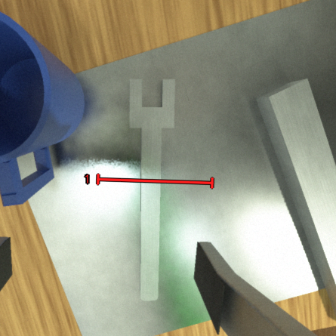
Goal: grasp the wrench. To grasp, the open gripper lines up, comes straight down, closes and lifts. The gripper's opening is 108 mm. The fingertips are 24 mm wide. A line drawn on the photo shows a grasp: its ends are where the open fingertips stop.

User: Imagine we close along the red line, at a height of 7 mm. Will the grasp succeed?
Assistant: Yes
